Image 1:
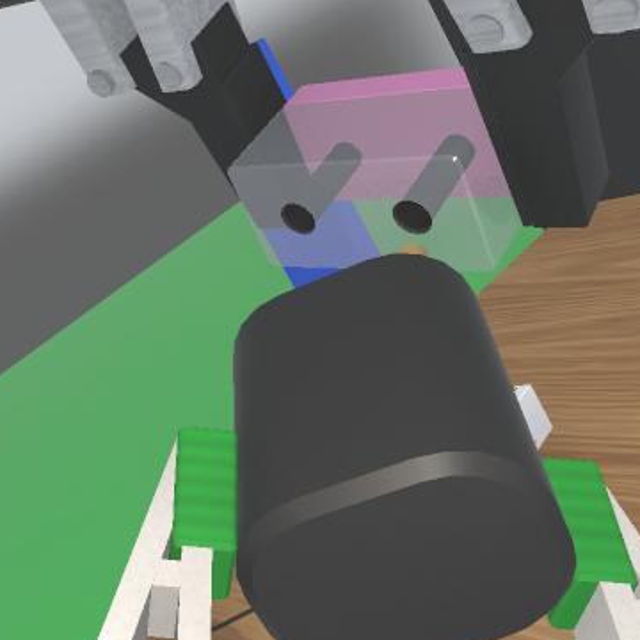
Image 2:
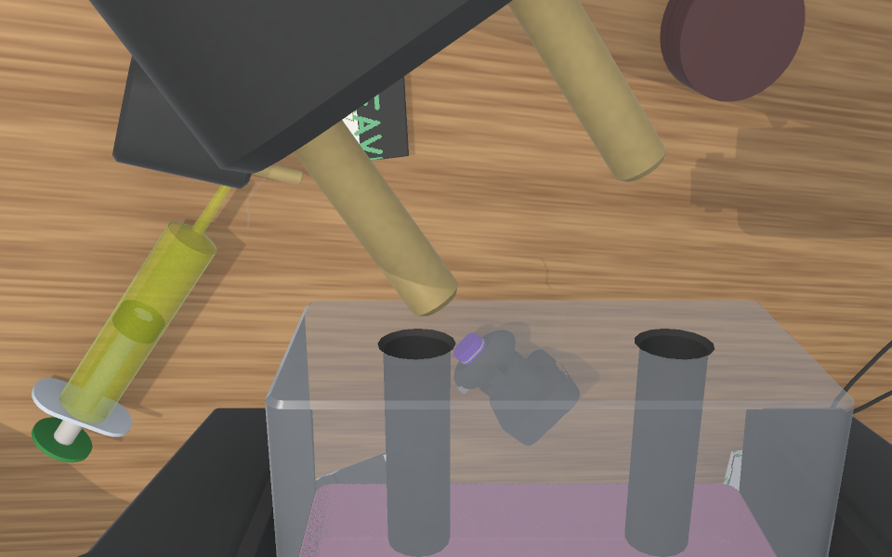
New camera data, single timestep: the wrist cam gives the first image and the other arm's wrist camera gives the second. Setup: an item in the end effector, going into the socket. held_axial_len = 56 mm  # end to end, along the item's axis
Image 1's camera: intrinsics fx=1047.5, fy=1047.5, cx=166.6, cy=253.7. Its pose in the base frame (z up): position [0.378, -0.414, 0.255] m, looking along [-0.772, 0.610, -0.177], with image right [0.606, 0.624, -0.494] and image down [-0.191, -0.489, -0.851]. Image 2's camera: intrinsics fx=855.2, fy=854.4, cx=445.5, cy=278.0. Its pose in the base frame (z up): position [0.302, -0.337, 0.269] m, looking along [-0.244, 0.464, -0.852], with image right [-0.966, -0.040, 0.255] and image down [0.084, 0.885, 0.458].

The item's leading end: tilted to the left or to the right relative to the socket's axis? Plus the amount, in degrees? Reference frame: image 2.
Right, 33°
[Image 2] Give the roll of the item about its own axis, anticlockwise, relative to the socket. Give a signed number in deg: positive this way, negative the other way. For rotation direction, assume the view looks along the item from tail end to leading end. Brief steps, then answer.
Across its leading end, its midline runs from (417, 316) to (667, 153)
Matched to the socket, that would run from (417, 313) to (669, 155)
So it's rolled about 4° anticlockwise
Answer: 4
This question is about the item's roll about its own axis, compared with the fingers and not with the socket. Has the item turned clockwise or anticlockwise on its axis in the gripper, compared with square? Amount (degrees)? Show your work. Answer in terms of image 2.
Across its leading end, its midline runs from (417, 316) to (667, 153)
Square in the fingers, that would run from (431, 281) to (672, 182)
So it's rolled about 31° anticlockwise
Answer: Anticlockwise, 31°
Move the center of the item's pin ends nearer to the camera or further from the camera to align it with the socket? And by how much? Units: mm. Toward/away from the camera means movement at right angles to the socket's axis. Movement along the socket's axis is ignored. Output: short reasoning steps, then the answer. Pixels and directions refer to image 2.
Image 2: leading end at (539, 237), socket at (545, 343)
Image 1: leading end at (347, 279), socket at (352, 218)
Let g be the gap along the axis, d the offset away from image 2's camera, and s the offset to the right in image 2
s ≈ -0.8 mm
In image 2 it looks 8.3 mm out along the axis: 0.92 g + 0.39 d = 8.3
In image 1 it looks 4.5 mm across the axis (right is positive): 0.65 d - 0.76 s = 4.5
Solving: g = 6.5 mm, d = 6.0 mm
Answer: Nearer, 6.0 mm
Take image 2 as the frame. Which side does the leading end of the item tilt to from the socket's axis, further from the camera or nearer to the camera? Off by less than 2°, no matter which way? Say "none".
Further
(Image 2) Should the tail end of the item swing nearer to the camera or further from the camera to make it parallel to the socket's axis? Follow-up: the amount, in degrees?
Further, 6°
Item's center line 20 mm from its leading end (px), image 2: (392, 15)
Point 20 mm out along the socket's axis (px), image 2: (556, 65)
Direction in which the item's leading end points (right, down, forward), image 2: [0.56, 0.78, 0.29]
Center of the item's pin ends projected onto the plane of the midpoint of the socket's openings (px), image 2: (536, 313)
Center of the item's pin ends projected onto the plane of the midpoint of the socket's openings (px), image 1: (366, 252)
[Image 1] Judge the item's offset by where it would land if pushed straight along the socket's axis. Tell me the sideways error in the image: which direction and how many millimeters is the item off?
Right, 4.4 mm
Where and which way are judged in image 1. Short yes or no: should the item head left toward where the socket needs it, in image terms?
Yes
